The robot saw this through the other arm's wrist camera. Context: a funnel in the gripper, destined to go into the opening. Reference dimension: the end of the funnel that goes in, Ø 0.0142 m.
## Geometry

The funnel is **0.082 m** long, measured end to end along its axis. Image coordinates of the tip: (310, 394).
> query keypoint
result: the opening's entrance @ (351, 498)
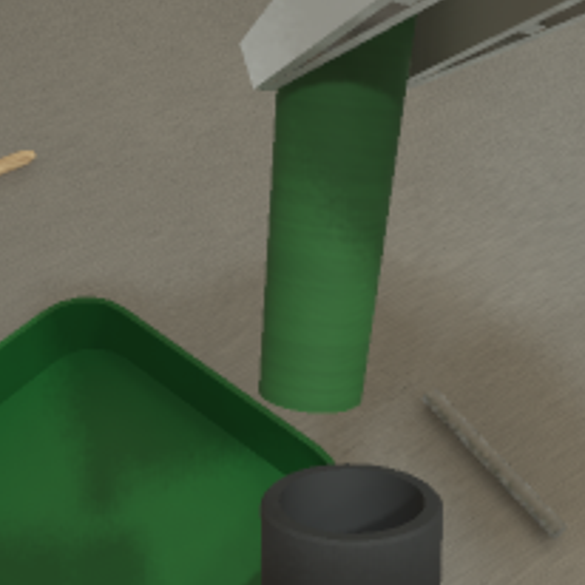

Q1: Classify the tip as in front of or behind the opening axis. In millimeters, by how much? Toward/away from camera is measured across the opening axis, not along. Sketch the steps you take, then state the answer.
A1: Tip at (310, 394), opening at (351, 498)
Gap along the axis ≈ 8.8 mm
Pushed straight in, it lands at (309, 469)
Its miss has a component of 28.8 px away from the viewer
Scale that way ≈ 3.96 px/mm
Offset = 28.8 / 3.96 = 7.3 mm
Final answer: behind, 7.3 mm
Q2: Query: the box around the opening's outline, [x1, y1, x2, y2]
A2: [279, 469, 424, 533]
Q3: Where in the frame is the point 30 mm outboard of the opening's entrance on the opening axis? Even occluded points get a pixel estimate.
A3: (356, 214)
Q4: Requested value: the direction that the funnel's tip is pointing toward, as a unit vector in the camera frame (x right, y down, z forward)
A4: [-0.10, 0.98, 0.18]
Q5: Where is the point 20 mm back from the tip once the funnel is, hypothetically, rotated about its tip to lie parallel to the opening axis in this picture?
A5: (311, 214)
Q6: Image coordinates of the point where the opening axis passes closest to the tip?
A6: (353, 418)
